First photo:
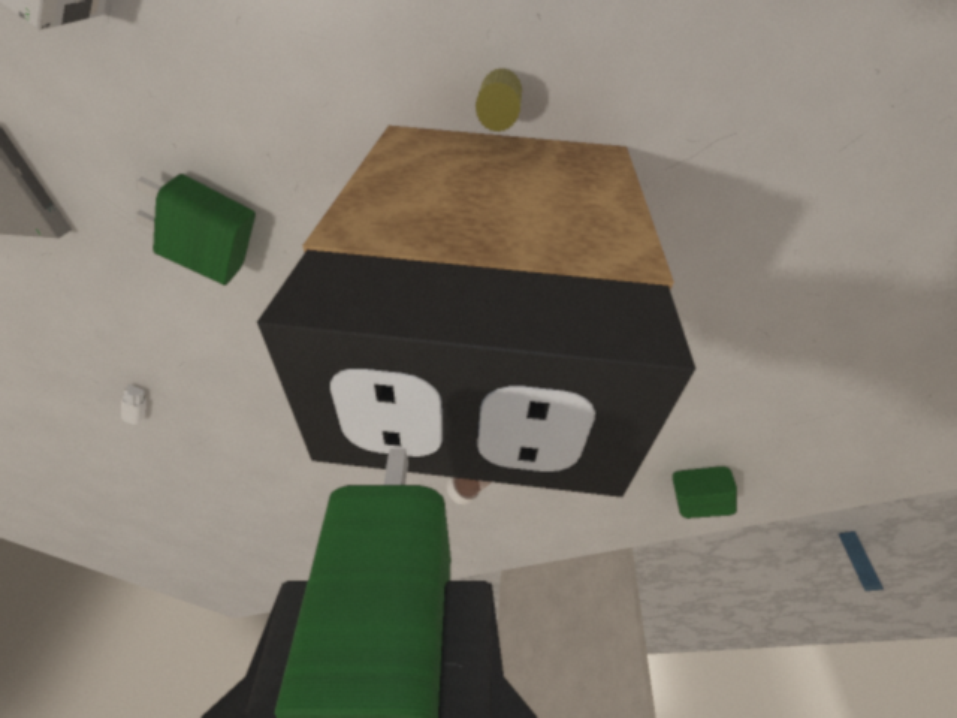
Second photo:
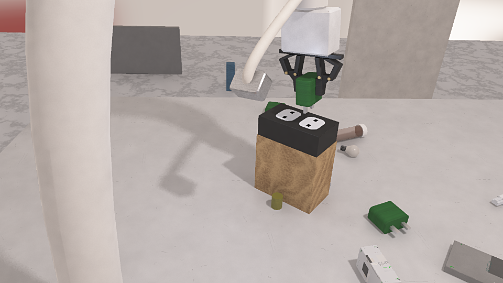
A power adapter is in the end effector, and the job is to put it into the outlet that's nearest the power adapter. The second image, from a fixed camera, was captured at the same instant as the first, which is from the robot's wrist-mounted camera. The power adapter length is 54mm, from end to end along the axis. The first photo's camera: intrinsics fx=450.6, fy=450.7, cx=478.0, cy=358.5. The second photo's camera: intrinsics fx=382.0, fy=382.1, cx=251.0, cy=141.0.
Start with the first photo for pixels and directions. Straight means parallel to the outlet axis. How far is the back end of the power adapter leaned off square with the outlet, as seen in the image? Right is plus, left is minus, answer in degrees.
6°

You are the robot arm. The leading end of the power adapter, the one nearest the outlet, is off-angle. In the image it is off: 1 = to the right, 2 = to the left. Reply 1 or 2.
2

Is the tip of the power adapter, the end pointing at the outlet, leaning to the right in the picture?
No

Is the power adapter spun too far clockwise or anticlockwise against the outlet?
anticlockwise

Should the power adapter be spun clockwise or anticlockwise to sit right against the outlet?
clockwise

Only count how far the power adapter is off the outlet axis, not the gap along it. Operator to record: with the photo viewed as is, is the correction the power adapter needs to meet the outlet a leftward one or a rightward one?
Leftward

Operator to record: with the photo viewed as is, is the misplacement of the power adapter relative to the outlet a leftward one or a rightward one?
Rightward

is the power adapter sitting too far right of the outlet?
yes
